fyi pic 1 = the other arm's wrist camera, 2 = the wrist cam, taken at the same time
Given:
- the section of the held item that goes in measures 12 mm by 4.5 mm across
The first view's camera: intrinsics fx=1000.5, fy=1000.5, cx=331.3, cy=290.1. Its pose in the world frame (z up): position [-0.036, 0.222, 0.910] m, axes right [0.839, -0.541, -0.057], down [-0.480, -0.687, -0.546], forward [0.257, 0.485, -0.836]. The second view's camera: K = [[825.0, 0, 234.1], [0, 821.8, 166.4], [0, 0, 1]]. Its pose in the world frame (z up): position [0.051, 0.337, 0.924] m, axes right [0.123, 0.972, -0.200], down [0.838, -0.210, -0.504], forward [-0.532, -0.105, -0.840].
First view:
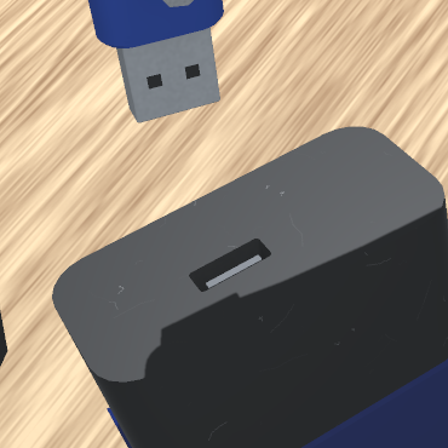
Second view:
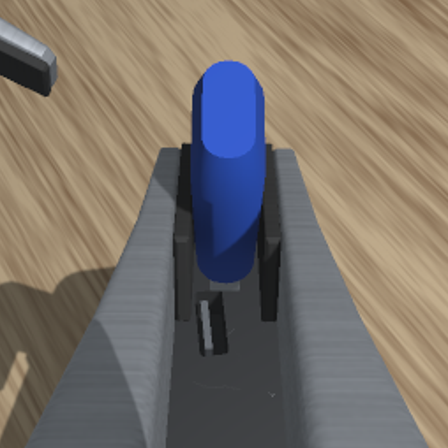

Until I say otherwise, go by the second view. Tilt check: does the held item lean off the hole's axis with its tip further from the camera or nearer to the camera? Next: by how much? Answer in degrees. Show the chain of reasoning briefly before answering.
If it were straight, the held item would be seen about 26° from end-on
It's seen about 18° from end-on
Its tail end leans 26 - 18 = 8° nearer to the camera, so its tip points further from the camera
Final answer: further, 8 deg
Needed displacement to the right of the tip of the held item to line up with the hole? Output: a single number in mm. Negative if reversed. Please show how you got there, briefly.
Tip at (224, 254), hole at (211, 322)
Gap along the axis ≈ 29.3 mm
Pushed straight in, it lands at (223, 324)
Its miss has a component of 12.0 px to the right
Scale that way ≈ 5.38 px/mm
Offset = 12.0 / 5.38 = 2.2 mm
Final answer: -2.2
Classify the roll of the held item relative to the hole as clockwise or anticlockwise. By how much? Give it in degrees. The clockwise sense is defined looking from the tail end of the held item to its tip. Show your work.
Across its tip, its midline runs from (210, 254) to (239, 254)
Matched to the hole, that would run from (210, 255) to (239, 252)
So it's rolled about 7° clockwise
Final answer: clockwise, 7 deg
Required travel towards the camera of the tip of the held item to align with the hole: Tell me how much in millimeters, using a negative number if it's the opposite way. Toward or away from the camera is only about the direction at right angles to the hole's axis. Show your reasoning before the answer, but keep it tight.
The second view: tip at (224, 254), hole at (211, 322)
The first view: tip at (175, 105), hole at (230, 264)
Let g be the gap along the axis, d the offset away from the second view's camera, and s the offset to the right in the second view
s ≈ 2.2 mm
In the second view it looks 10.5 mm out along the axis: 0.37 g + 0.93 d - 0.02 s = 10.5
In the first view it looks 23.3 mm out along the axis: 0.74 g - 0.09 d + 0.66 s = 23.3
Solving: g = 29.5 mm, d = -0.4 mm
Final answer: -0.4
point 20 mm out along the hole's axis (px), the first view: (195, 166)
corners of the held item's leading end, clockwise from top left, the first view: (128, 108), (210, 86), (221, 101), (137, 124)
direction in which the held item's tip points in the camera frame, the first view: [0.05, 0.73, 0.68]
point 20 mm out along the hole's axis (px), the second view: (210, 276)
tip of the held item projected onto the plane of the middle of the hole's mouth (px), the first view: (227, 255)
